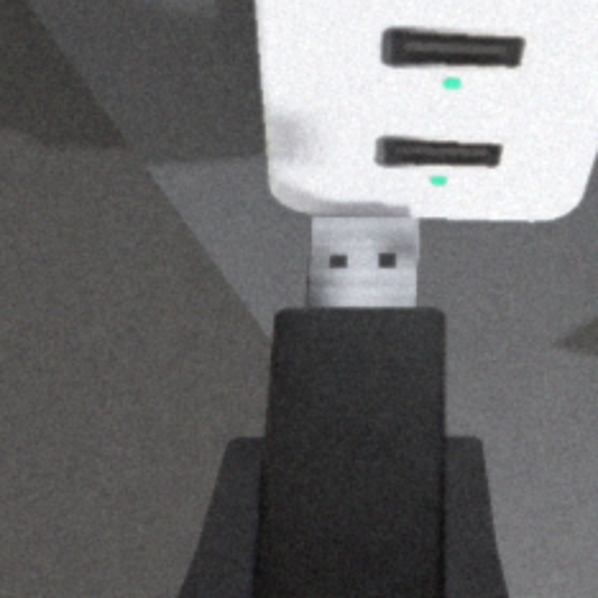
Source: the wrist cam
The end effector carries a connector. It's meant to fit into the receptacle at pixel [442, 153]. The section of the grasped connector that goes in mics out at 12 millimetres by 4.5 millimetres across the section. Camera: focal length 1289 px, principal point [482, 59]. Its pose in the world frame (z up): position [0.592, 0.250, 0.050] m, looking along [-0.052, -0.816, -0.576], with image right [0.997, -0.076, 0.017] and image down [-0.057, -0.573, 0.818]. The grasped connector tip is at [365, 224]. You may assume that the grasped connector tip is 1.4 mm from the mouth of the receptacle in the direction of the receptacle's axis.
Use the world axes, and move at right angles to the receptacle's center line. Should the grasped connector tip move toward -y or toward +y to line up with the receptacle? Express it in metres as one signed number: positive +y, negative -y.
+0.0123
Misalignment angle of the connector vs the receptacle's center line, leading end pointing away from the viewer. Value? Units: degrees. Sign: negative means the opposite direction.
0
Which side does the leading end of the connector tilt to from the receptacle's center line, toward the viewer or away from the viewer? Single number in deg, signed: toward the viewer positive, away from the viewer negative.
0
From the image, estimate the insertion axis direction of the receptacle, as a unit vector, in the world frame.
[0.00, 0.00, -1.00]
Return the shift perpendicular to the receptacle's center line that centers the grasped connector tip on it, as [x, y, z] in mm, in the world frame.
[10.0, 12.3, 0.0]
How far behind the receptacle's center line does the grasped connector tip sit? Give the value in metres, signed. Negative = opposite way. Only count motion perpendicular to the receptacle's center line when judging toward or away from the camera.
+0.0136
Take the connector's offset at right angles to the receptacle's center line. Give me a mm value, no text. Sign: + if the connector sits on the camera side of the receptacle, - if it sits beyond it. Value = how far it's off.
-13.6
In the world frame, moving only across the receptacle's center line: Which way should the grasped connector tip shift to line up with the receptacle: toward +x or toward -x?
+x
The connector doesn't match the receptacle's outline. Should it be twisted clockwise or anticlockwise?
clockwise
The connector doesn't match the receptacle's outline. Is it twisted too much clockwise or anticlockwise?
anticlockwise
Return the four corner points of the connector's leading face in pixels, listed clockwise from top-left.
[311, 215], [418, 214], [418, 233], [314, 233]
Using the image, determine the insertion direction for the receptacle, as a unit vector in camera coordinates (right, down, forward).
[-0.02, -0.82, 0.58]
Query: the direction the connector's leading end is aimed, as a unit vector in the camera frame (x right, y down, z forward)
[-0.02, -0.82, 0.58]
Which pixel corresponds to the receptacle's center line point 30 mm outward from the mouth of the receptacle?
[442, 432]
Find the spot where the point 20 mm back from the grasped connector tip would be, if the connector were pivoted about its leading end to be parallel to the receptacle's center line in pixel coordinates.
[358, 394]
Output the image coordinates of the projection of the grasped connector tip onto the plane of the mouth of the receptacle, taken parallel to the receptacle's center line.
[366, 213]
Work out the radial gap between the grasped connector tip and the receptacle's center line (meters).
0.0159
